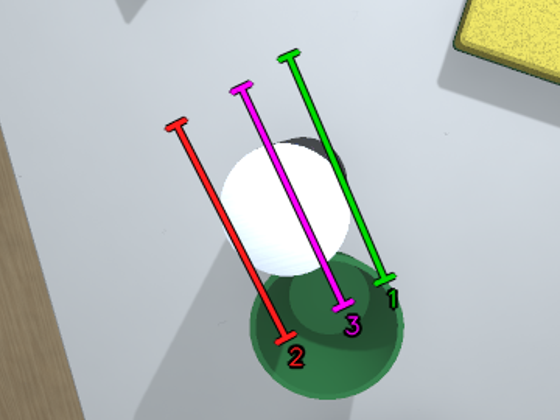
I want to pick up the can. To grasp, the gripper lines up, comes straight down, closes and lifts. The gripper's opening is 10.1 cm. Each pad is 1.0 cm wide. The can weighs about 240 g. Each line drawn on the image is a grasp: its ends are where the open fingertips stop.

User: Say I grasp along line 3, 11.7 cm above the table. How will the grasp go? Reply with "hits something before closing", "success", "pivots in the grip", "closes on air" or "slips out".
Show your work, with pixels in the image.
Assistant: Open fingertips: (241, 87) and (343, 305)
Way in: clear.
The fingers overlap it by 1.7 cm from their tips.
Width at the pads: 5.2 cm
Once gripped, the pads press on it head-on.
Weight: about 240 g
Center of mass: (297, 194), 0.4 cm horizontally from the middle of where it's gripped
The pads can hold that.
Answer: success
